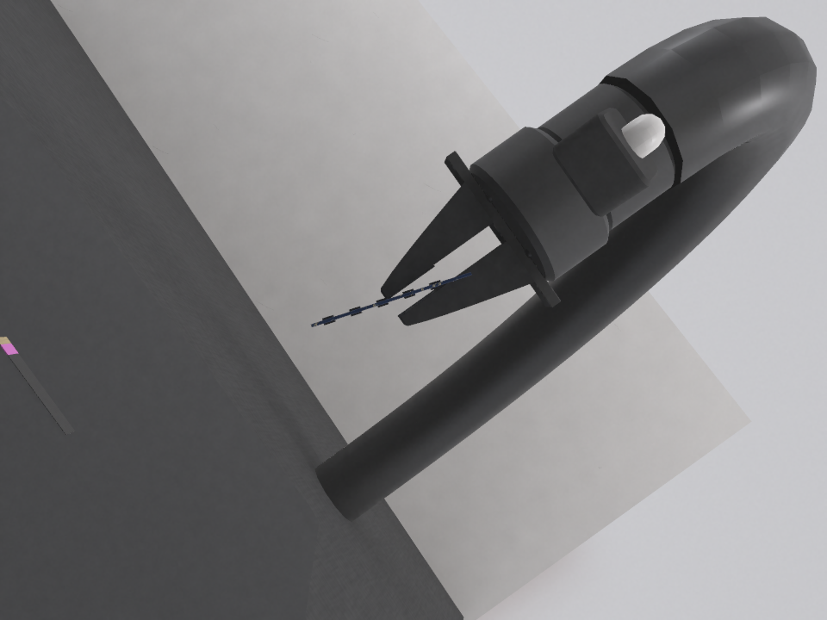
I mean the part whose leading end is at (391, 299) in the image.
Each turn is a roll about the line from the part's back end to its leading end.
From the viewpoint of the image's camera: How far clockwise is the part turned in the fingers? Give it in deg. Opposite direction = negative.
+17.2

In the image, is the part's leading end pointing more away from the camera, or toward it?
toward

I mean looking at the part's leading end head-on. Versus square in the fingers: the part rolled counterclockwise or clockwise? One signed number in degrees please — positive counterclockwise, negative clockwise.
-17.2
